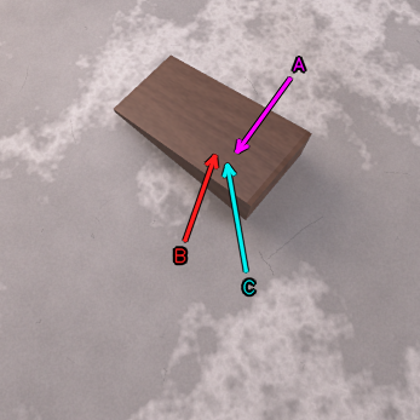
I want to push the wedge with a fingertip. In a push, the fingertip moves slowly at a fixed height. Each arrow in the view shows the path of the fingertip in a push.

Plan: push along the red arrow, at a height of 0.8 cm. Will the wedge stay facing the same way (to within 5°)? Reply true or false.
true
